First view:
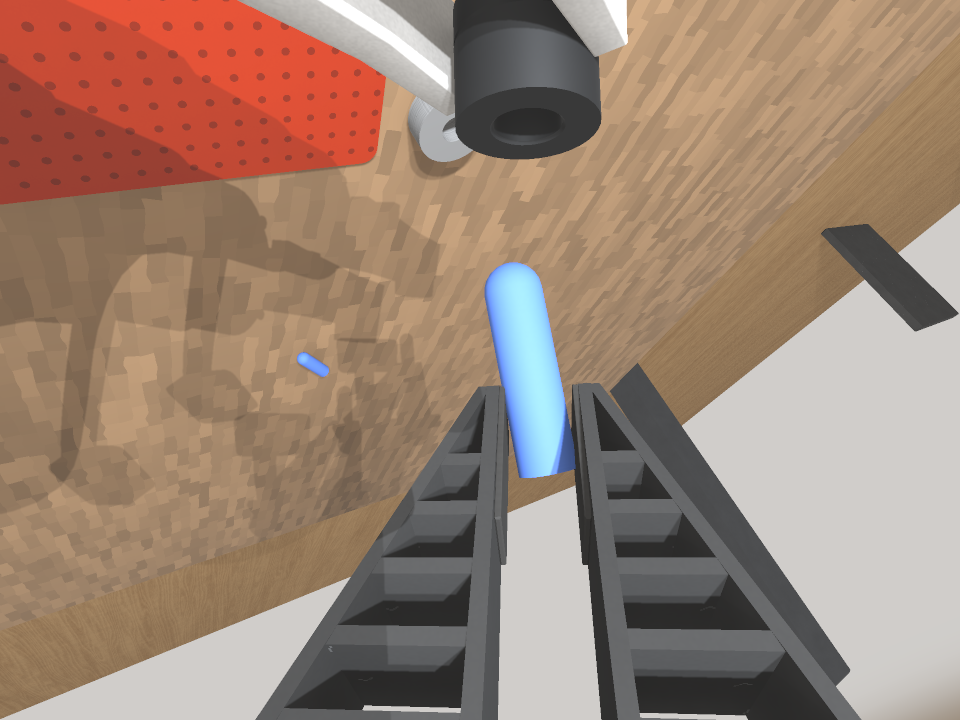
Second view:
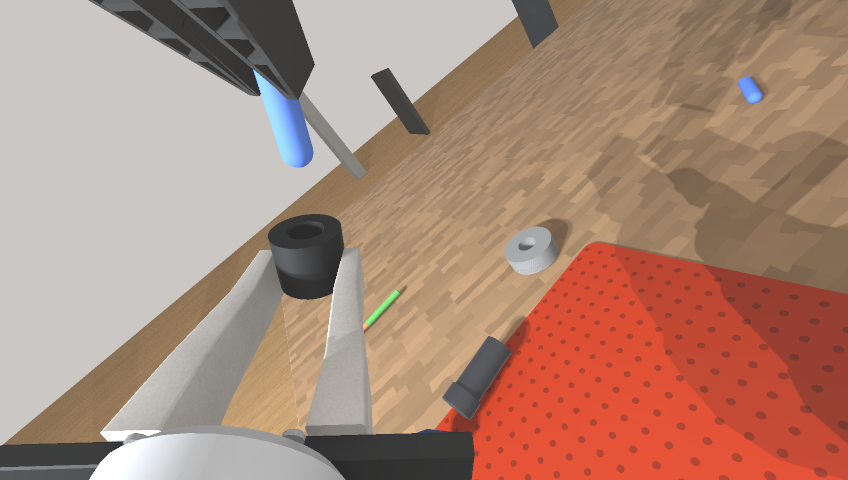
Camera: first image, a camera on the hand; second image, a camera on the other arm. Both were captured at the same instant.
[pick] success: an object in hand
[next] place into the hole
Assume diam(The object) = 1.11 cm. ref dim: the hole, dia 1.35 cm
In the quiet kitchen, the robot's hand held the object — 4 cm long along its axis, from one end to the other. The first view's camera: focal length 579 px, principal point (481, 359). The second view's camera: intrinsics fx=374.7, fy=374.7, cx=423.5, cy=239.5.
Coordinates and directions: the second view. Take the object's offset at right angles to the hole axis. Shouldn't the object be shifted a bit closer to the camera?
No
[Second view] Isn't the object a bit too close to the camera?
Yes
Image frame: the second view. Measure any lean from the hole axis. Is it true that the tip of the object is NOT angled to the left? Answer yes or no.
yes
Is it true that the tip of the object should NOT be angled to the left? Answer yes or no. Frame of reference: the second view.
no
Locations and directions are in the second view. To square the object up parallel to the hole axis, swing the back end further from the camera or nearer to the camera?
Nearer
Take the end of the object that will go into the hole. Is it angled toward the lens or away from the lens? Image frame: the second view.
Toward the lens
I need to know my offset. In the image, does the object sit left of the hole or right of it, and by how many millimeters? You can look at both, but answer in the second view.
Right of it, 3 mm
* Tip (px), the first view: (507, 264)
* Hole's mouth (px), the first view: (527, 127)
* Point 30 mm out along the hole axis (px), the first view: (532, 278)
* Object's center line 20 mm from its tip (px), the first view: (527, 366)
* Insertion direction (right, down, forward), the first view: [-0.02, -1.00, 0.10]
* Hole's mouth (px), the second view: (305, 230)
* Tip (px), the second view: (301, 166)
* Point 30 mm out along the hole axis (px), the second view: (290, 156)
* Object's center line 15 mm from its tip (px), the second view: (288, 123)
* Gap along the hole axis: 27 mm
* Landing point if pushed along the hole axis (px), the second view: (314, 232)
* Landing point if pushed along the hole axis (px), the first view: (504, 129)
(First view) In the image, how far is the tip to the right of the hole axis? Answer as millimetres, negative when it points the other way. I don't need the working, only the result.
-5
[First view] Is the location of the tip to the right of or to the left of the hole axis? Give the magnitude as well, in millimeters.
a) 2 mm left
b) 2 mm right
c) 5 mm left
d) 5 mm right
c
